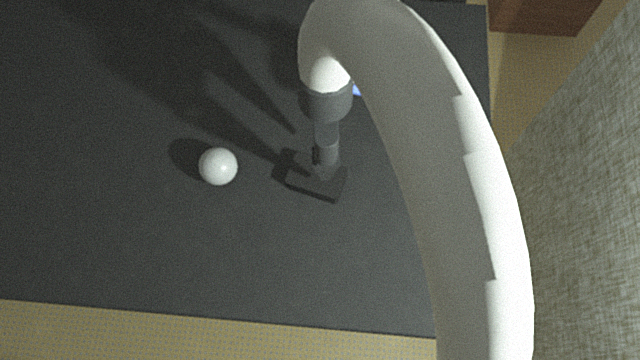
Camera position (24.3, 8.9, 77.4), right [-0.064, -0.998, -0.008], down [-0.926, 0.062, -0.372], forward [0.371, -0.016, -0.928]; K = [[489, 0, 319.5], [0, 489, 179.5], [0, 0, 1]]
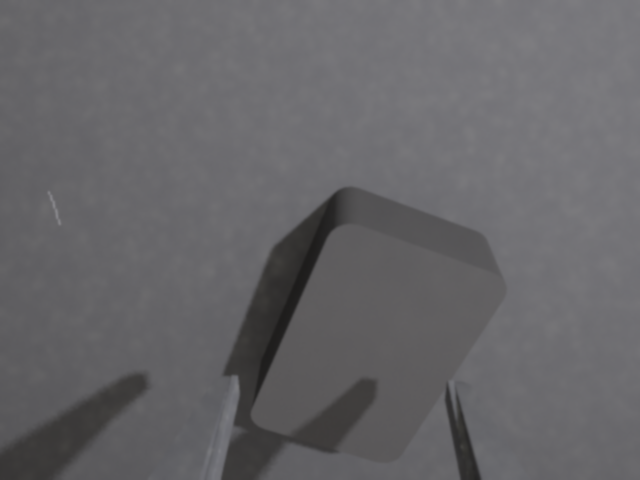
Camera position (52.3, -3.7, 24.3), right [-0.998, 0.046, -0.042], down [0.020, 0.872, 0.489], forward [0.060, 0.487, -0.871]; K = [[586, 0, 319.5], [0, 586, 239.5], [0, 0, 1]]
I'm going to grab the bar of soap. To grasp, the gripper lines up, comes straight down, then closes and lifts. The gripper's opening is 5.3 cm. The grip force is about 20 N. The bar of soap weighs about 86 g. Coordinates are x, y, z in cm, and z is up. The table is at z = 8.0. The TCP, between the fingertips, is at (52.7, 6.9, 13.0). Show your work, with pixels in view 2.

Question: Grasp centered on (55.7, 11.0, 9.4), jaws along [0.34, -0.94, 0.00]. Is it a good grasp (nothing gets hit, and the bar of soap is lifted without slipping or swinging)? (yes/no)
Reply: Open fingertips: (225, 347) and (290, 452)
Their height above the table: 1.4 cm
Way in: clear.
The fingers overlap it by 1.0 cm from their tips.
They only catch its edge, so the first finger pushes it aside.
Answer: no
